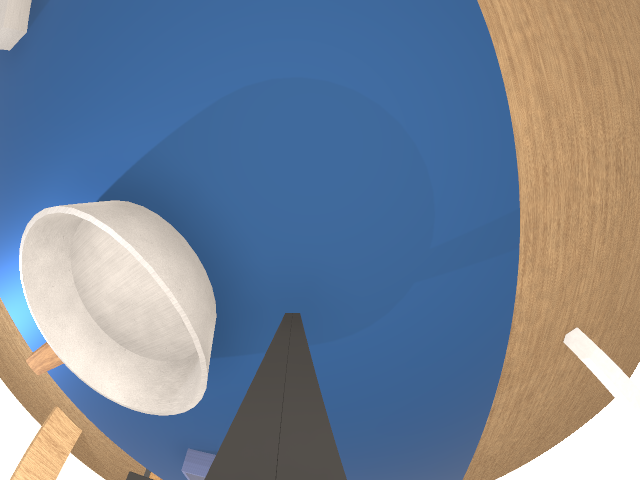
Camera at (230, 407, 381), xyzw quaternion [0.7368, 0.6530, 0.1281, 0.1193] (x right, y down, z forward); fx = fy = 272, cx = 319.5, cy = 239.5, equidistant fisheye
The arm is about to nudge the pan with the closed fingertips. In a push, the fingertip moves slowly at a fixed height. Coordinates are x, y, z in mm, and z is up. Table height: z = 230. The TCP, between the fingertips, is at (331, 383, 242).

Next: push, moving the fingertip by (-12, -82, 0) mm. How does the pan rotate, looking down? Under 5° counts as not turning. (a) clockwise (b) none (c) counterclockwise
b
